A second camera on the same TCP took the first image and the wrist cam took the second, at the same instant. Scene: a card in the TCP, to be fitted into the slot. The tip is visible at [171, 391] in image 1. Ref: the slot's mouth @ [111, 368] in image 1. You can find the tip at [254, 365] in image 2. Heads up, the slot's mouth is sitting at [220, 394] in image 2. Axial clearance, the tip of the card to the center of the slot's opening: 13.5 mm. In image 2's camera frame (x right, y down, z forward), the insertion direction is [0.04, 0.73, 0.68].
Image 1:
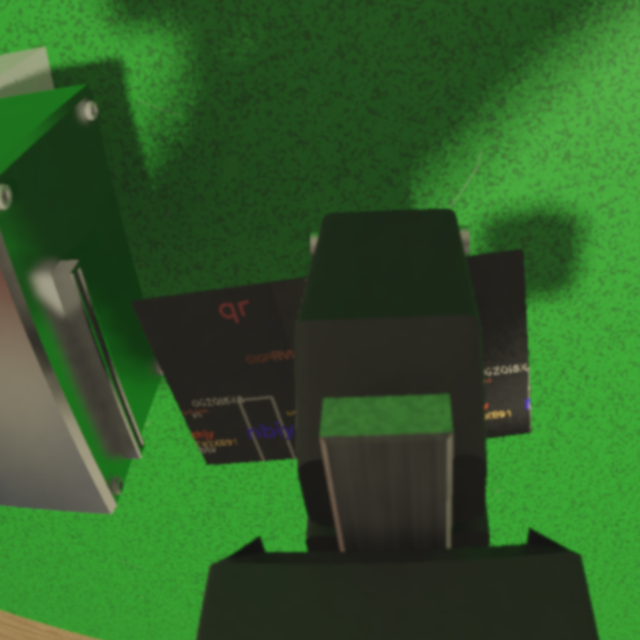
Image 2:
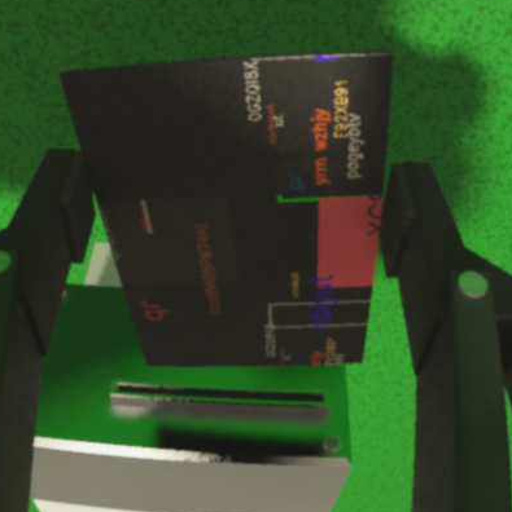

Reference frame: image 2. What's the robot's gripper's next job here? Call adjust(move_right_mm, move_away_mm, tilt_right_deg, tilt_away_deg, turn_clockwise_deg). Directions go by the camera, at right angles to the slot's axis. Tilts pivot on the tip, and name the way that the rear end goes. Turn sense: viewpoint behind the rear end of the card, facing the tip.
adjust(-8.0, -1.0, 6, 0, 0)
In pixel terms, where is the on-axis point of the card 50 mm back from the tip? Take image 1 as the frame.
[371, 370]
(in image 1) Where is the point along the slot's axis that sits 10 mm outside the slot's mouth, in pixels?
[148, 368]
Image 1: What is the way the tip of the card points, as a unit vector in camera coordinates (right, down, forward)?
[-0.99, 0.13, 0.06]
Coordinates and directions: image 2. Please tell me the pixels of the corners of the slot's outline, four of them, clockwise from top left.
[119, 383], [323, 394], [323, 401], [118, 390]
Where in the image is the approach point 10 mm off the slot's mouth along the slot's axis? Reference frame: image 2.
[221, 374]
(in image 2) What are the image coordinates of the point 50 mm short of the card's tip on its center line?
[240, 221]
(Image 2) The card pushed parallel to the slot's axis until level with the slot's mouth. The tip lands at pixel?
[251, 392]
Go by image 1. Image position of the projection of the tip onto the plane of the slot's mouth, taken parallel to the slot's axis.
[121, 391]
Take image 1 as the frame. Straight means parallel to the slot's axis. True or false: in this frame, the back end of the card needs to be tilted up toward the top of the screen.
False
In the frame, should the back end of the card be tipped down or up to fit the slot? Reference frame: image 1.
down
